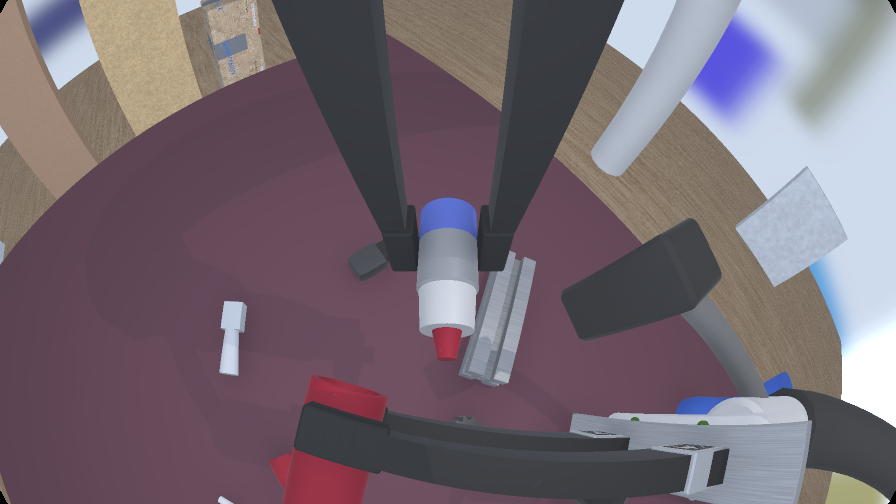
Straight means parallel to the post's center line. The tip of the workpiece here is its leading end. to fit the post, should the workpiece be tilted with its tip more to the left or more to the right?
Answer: left
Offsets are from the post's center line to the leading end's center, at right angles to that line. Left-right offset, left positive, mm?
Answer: 23.3 mm
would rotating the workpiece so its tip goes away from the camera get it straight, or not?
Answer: yes
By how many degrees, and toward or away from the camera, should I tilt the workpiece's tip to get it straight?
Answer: 9 degrees, away from the camera.
